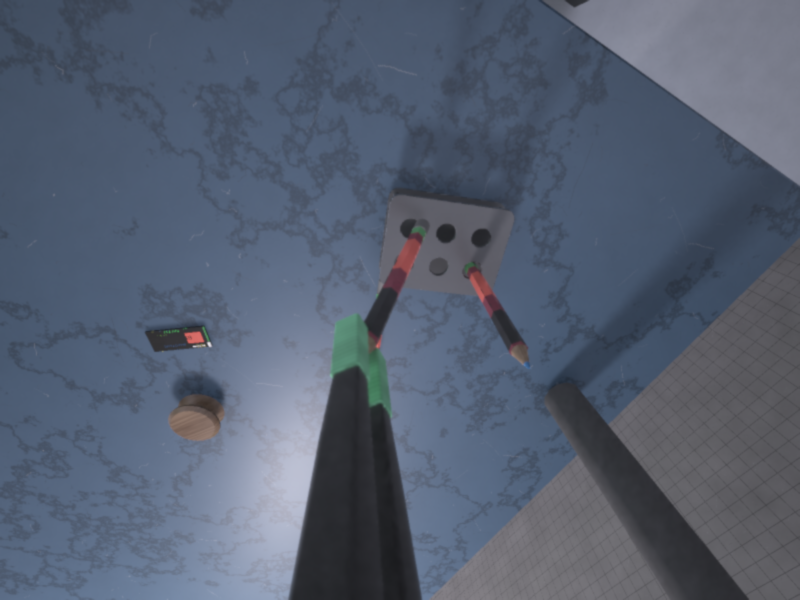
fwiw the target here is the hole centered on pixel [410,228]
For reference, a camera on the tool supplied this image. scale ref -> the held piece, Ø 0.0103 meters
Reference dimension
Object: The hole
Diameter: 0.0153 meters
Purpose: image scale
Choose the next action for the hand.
Swing the held piece's rear end 18.4° right, pivoting on its leading end. Move the held piece 9.3 mm left and 4.0 mm away from the camera. Then guide it straight in.
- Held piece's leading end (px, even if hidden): [422, 225]
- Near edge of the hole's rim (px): [407, 219]
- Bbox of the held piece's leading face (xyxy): [417, 219, 428, 230]
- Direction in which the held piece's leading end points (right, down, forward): [0.24, -0.55, 0.80]
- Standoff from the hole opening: 13.9 mm
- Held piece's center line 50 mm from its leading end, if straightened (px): [433, 250]
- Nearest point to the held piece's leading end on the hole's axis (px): [412, 234]
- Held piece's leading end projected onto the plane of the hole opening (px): [420, 219]
